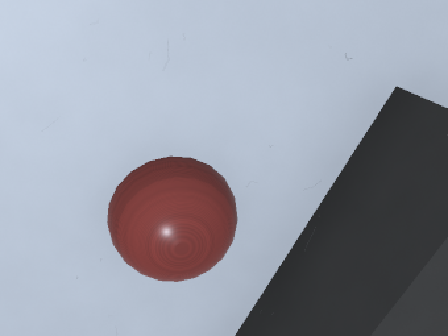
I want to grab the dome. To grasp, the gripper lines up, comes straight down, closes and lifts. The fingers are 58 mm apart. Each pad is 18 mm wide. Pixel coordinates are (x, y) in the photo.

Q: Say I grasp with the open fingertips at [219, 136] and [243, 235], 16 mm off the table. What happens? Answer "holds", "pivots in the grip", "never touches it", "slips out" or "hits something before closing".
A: hits something before closing
